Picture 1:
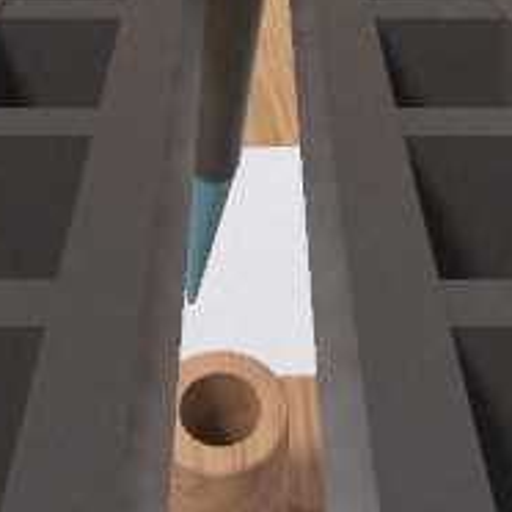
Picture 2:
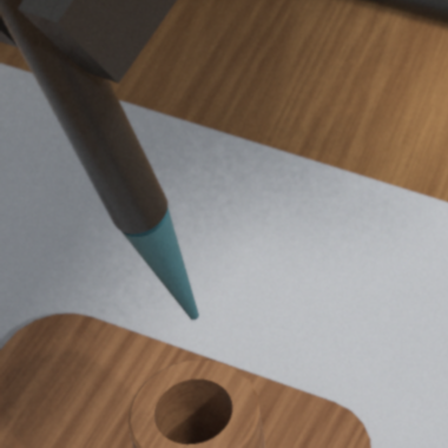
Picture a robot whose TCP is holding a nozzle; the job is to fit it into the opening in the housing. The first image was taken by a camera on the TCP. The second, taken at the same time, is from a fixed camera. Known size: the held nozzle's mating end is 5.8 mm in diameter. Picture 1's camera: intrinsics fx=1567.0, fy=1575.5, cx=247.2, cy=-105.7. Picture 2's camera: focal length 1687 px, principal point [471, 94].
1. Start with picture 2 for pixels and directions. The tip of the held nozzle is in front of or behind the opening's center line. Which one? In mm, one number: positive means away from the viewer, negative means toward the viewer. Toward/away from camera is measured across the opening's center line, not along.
-2
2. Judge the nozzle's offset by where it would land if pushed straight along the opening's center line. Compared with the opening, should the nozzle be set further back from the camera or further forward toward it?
Further back
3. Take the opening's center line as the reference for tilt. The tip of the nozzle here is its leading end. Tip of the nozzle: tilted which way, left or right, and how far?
10° to the right
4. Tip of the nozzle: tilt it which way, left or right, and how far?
10° to the left
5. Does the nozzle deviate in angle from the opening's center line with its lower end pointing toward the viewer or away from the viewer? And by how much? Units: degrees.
Away, 1°
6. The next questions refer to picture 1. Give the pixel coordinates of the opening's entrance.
[220, 408]
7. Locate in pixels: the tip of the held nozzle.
[190, 300]
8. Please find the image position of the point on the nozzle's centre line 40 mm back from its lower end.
[230, 13]
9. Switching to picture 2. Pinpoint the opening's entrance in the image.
[193, 411]
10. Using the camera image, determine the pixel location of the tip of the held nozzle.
[194, 316]
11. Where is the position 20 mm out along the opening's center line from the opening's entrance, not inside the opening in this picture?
[174, 316]
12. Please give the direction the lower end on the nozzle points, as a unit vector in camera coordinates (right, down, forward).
[0.16, 0.64, 0.75]
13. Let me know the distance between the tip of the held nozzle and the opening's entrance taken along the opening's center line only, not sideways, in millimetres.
22 mm
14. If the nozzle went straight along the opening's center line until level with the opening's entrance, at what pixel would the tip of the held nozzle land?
[213, 420]
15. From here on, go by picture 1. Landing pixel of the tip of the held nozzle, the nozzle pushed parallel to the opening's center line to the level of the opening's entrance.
[195, 408]
